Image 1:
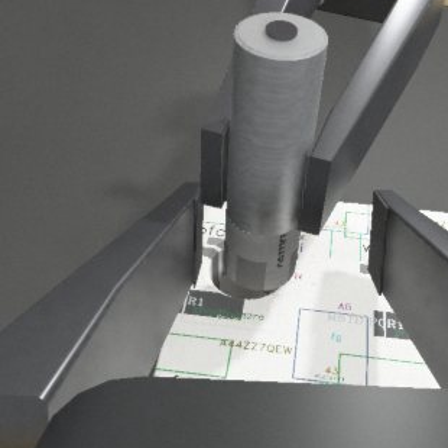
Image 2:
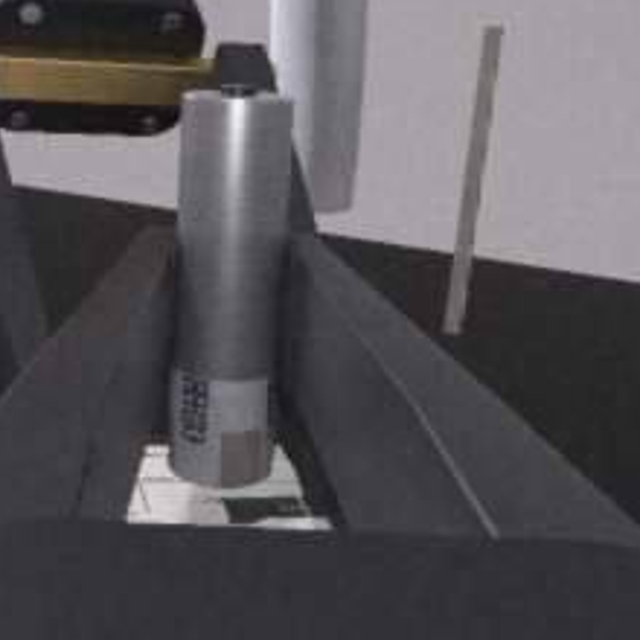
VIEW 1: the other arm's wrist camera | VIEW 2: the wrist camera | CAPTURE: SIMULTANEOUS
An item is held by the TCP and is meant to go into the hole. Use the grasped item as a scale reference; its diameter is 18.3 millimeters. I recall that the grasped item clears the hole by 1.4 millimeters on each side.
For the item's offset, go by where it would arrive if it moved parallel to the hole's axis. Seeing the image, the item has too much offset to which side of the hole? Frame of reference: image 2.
The left
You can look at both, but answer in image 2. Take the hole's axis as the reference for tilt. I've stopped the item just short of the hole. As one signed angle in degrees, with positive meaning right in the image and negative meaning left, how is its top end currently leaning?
-2°
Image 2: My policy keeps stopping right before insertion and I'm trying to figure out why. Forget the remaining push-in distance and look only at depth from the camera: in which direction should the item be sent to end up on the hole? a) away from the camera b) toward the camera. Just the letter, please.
b
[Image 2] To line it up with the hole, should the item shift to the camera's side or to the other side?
the camera's side
